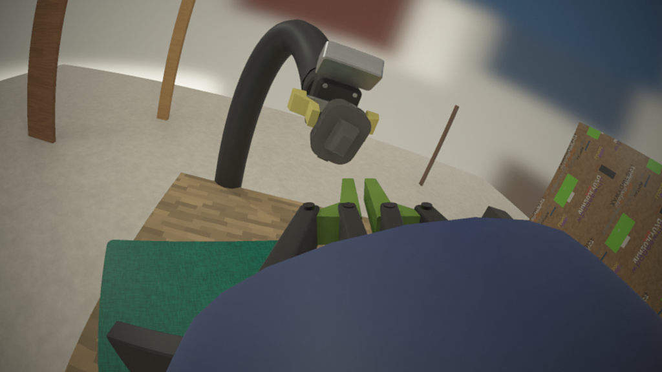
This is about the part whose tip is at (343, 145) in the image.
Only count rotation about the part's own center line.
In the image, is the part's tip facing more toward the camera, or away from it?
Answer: toward

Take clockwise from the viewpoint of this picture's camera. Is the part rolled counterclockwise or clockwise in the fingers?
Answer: clockwise
